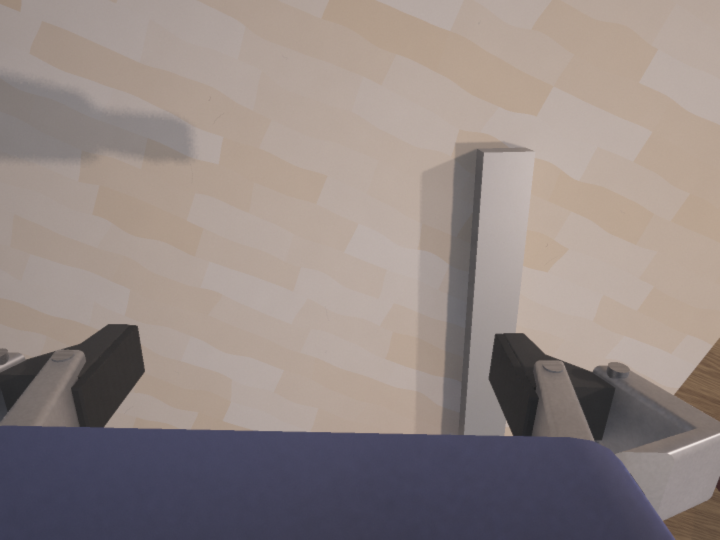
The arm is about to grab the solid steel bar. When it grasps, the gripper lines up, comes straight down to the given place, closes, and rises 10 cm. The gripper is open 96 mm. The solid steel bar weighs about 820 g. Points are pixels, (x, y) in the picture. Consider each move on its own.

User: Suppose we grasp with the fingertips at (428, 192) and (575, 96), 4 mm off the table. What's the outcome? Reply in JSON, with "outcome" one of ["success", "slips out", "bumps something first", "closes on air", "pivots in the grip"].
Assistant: {"outcome": "slips out"}

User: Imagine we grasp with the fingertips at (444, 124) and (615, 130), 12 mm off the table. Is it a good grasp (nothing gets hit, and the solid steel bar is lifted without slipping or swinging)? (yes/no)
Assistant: no

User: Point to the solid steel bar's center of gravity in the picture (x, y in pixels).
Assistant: (490, 316)
